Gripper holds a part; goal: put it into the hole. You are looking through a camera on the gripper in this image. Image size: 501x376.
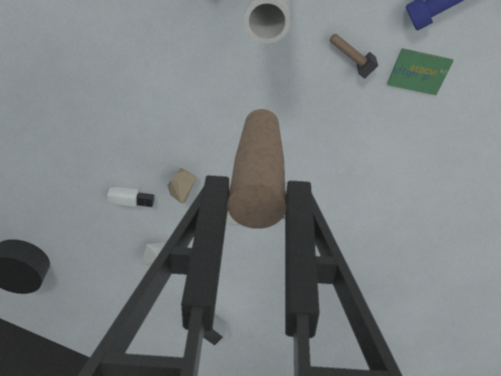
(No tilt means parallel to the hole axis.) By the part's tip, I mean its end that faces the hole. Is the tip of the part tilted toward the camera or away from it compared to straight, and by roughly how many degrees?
Away from the camera, 2°
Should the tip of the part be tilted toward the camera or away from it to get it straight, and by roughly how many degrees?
Toward the camera, 2°
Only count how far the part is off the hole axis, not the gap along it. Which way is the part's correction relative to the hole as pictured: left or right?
Left
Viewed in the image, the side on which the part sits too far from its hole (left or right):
Right
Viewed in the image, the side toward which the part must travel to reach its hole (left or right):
Left
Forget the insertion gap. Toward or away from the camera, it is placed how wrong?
Too far away from the camera
